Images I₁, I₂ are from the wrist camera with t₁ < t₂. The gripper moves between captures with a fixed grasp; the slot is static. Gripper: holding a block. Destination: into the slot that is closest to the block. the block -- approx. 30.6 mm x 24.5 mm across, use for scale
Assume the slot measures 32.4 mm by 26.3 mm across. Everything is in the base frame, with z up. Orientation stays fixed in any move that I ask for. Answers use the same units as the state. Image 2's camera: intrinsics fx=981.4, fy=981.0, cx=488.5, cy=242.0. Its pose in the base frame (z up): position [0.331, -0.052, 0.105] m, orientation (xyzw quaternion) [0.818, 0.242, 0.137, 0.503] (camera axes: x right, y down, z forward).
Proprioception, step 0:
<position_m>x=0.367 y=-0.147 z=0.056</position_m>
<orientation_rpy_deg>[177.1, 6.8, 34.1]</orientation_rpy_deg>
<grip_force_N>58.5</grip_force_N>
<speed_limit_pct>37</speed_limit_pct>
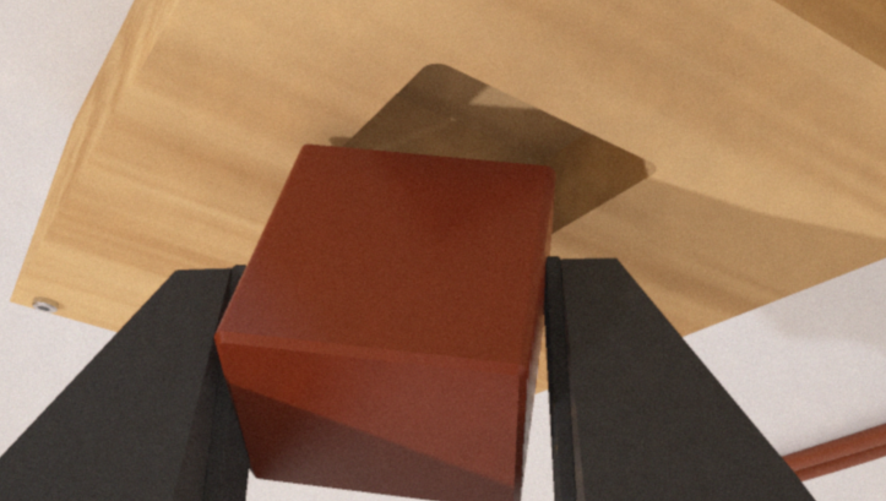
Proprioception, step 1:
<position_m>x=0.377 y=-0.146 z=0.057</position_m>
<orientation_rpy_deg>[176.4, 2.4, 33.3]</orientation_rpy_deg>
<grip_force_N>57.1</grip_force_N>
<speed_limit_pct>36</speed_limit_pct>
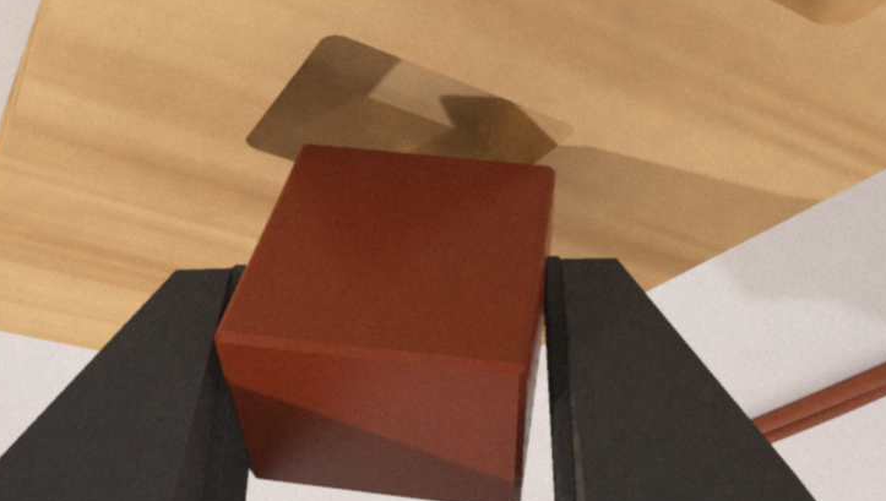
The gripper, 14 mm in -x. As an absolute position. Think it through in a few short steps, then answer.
Now at x=0.377 y=-0.146 z=0.057
Move by x=-0.014 y=0.000 z=0.000
x: 0.377 - 0.014 = 0.363
y: -0.146 + 0.000 = -0.146
z: 0.057 + 0.000 = 0.057
Answer: x=0.363 y=-0.146 z=0.057
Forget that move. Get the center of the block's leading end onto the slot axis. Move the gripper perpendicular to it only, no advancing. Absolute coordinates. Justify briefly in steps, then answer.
Now at x=0.377 y=-0.146 z=0.057
Move by x=-0.007 y=0.007 z=0.000
x: 0.377 - 0.007 = 0.370
y: -0.146 + 0.007 = -0.139
z: 0.057 + 0.000 = 0.057
Answer: x=0.370 y=-0.139 z=0.057
